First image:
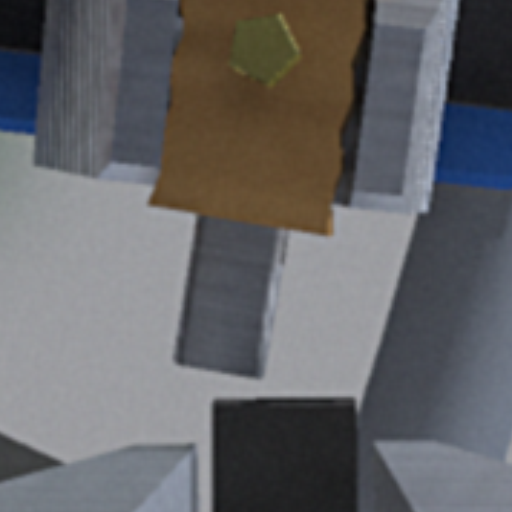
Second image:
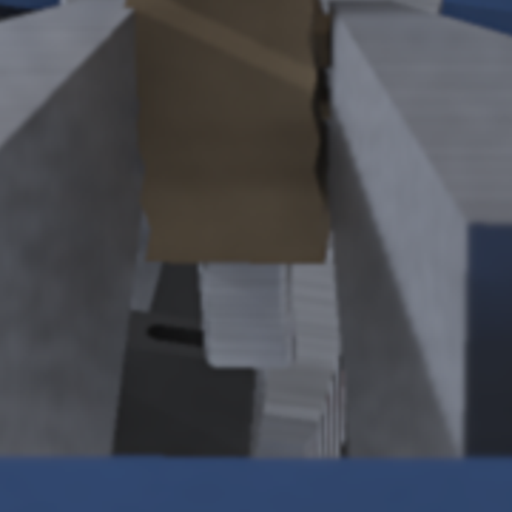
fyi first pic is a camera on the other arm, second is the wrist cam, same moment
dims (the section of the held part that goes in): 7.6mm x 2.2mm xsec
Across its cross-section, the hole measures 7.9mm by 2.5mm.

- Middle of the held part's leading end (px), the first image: x=217, y=371
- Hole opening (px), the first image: x=284, y=401
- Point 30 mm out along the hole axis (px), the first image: x=280, y=11
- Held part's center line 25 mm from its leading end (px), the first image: x=270, y=62
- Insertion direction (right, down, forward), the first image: [0.01, 1.00, 0.06]
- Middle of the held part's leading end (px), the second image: x=251, y=360
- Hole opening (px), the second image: x=190, y=337
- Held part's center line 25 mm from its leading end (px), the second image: x=233, y=86
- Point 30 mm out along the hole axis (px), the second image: x=232, y=20
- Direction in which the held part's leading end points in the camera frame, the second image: [0.06, 0.95, 0.31]
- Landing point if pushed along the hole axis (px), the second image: x=248, y=379
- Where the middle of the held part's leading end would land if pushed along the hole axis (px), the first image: x=218, y=395

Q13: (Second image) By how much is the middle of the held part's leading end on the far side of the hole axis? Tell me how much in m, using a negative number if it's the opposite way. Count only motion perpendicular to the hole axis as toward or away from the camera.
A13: -0.0050

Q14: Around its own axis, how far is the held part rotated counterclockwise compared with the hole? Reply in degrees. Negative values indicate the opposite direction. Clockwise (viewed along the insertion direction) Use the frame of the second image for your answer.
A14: -3

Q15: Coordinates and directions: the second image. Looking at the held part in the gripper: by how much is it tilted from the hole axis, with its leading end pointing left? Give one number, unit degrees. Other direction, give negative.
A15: -10

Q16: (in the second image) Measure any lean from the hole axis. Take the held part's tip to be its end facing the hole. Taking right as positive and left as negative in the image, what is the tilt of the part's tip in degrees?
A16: 10°

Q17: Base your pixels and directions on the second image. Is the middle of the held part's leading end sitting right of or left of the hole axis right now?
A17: Right

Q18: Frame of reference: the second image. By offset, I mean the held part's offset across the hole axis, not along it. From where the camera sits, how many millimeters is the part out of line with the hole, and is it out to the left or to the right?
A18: 5.3 mm, to the right

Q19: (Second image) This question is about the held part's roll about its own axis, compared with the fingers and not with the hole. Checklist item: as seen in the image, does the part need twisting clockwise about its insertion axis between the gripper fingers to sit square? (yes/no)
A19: No

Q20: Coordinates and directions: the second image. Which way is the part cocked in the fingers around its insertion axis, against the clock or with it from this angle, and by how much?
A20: With the clock, 7°

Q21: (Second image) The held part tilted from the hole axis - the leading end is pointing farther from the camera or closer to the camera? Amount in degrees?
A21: 0 degrees

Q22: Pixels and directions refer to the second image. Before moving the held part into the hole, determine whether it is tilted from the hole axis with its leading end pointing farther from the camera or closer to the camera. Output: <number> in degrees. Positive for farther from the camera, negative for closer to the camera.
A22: 0
